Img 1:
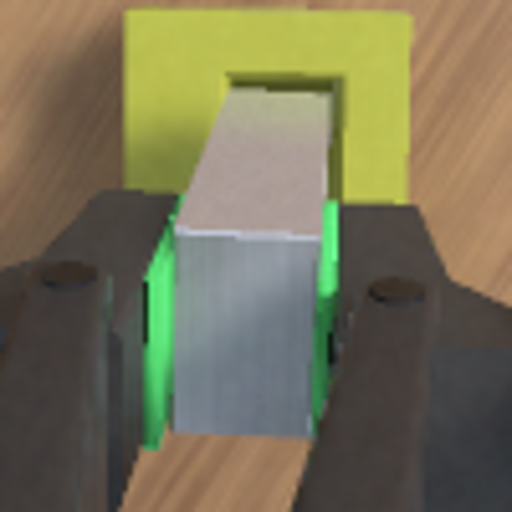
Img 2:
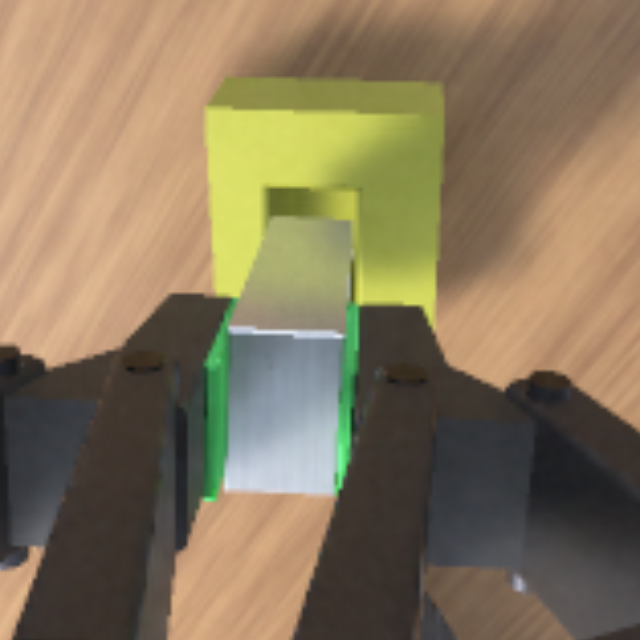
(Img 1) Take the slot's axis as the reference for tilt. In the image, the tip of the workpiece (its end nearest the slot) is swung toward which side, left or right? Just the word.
right
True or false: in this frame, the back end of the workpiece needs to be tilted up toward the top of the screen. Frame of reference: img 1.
True
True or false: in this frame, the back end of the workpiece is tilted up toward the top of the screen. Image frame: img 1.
False
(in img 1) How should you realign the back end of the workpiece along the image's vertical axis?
Tilt it up
